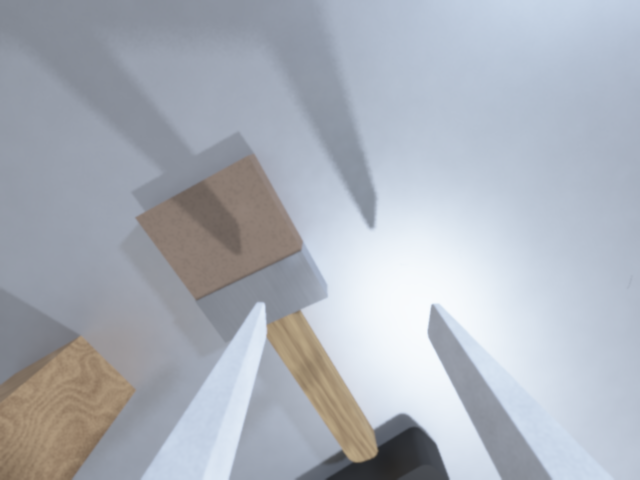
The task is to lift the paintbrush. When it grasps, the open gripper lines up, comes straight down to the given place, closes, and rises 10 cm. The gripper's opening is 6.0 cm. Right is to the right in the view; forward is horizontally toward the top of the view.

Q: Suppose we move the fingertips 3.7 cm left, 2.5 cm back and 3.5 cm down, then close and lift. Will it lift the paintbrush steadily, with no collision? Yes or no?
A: Yes
